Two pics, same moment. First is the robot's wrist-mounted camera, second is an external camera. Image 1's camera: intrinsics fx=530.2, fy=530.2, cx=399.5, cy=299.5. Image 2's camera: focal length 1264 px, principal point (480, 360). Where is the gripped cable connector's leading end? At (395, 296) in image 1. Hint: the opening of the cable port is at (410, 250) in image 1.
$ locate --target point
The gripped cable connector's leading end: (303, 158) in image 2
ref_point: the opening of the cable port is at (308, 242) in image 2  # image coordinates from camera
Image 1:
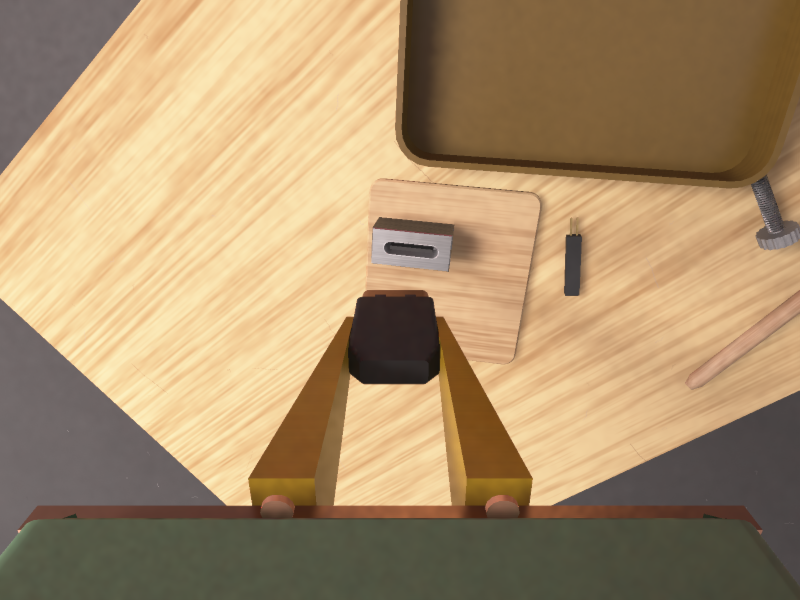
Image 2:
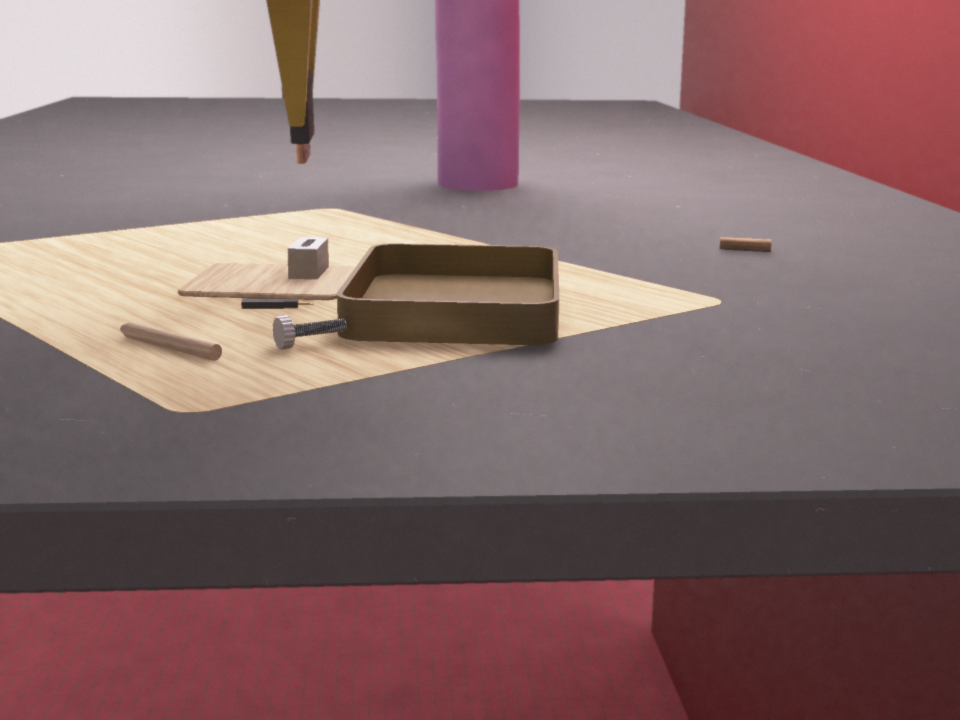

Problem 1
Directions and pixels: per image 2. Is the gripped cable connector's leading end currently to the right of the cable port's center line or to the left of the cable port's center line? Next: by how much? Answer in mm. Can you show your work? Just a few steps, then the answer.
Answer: Tip at (303, 158), cable port at (308, 242)
Gap along the axis ≈ 45.4 mm
Pushed straight in, it lands at (305, 242)
Its miss has a component of 2.3 px to the left
Scale that way ≈ 1.86 px/mm
Offset = 2.3 / 1.86 = 1.2 mm
Answer: Left, 1.2 mm

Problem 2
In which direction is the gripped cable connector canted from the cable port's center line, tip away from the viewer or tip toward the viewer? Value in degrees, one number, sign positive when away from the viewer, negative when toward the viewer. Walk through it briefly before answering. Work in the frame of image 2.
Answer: If it were straight, the gripped cable connector would be seen about 83° from end-on
It's seen about 76° from end-on
Its back end leans 83 - 76 = 7° toward the viewer, so its tip points away from the viewer
Answer: 7
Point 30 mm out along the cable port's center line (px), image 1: (401, 276)
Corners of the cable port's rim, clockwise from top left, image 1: (384, 241), (438, 246), (436, 259), (384, 253)
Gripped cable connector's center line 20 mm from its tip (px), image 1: (394, 323)
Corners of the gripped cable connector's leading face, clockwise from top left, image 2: (301, 153), (311, 153), (305, 164), (296, 163)
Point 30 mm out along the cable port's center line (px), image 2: (306, 187)
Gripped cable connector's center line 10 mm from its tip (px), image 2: (302, 140)
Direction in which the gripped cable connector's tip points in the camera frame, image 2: [-0.01, 0.92, 0.40]
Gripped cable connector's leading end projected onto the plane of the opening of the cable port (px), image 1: (410, 252)
